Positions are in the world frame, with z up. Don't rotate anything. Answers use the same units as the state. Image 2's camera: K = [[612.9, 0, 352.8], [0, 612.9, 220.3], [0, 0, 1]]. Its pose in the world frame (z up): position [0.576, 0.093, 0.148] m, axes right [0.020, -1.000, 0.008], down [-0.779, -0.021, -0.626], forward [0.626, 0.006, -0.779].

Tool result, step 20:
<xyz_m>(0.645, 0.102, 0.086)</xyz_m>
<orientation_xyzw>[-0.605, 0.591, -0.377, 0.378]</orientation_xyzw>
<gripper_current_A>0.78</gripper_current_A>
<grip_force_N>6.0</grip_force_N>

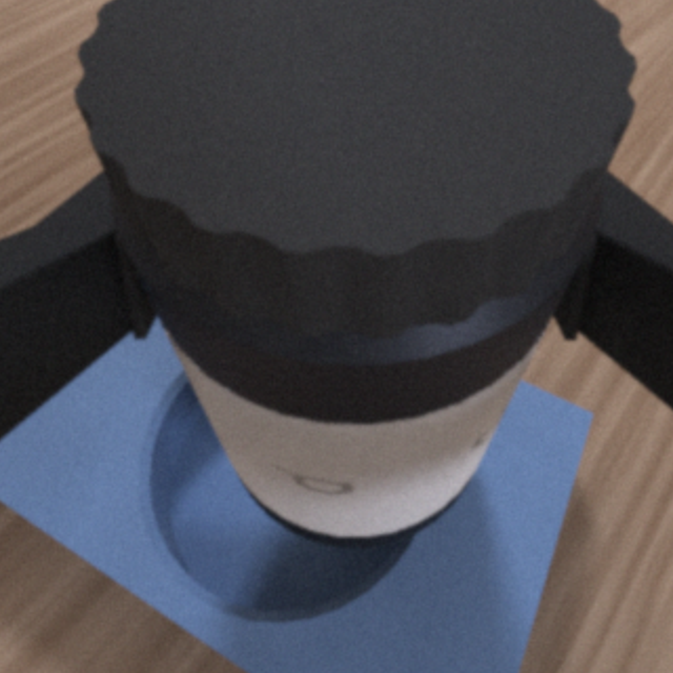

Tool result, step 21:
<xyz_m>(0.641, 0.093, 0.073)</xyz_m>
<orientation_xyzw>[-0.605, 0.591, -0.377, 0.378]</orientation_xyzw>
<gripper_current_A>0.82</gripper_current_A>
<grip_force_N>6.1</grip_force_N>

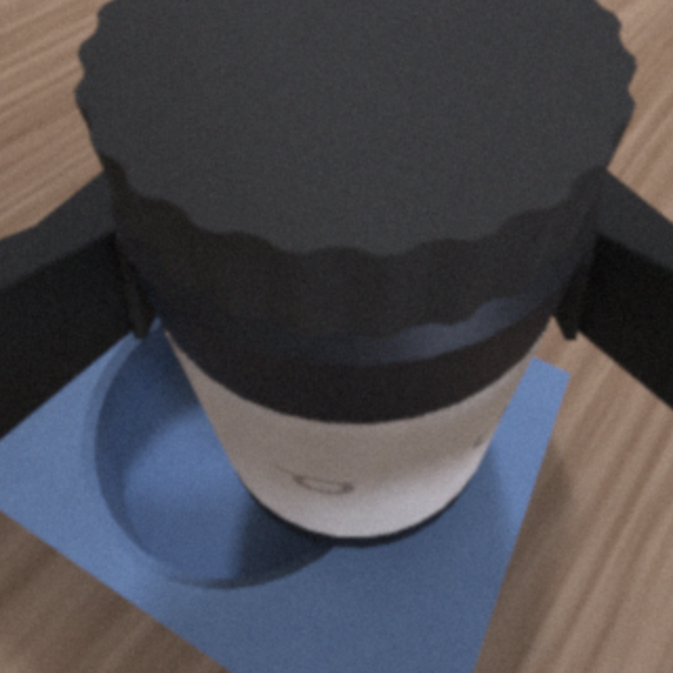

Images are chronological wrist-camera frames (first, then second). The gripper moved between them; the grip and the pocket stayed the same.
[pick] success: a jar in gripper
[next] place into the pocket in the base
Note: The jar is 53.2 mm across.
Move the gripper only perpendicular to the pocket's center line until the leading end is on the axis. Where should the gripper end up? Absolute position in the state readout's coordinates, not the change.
(0.640, 0.117, 0.073)

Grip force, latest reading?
6.1 N

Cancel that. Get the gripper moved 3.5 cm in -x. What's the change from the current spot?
(-0.035, 0.000, 0.000)

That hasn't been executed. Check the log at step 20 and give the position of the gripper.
(0.645, 0.102, 0.086)
